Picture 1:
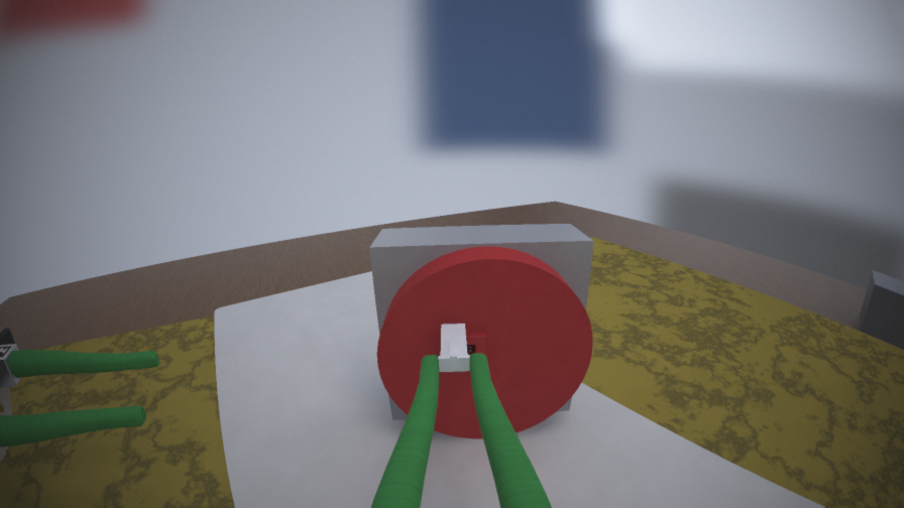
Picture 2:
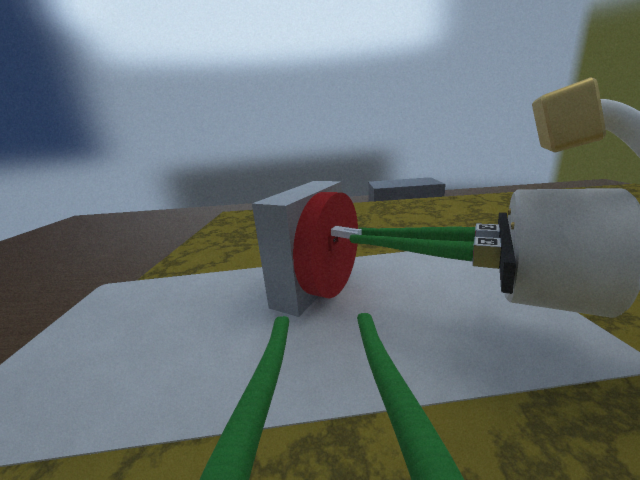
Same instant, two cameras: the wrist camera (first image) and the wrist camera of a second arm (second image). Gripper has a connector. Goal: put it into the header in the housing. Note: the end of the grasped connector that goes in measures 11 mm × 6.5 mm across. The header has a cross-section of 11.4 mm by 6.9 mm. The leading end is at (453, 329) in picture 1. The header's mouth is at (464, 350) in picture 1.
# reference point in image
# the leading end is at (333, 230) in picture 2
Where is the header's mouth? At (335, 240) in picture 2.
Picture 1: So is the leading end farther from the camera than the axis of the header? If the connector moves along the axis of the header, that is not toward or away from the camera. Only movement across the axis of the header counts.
no
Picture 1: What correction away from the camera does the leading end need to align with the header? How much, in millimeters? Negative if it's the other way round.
12.7
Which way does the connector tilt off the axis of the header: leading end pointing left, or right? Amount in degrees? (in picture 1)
0 degrees
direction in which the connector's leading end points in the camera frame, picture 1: [-0.01, -0.35, 0.94]
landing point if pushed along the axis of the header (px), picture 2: (332, 230)
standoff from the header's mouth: 0.3 mm
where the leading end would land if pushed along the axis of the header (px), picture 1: (453, 329)
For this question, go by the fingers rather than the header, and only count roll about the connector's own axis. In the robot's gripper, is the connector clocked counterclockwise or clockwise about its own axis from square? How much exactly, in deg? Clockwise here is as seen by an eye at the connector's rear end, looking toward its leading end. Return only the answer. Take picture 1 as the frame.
0 degrees
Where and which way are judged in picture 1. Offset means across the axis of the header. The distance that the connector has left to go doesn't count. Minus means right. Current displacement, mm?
4.6 mm
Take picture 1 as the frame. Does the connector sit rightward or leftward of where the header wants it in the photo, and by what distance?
Leftward, 4.6 mm
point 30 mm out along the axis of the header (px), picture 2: (363, 244)
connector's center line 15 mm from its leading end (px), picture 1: (453, 347)
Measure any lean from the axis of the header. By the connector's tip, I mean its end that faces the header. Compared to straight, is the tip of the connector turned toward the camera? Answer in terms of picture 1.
Yes
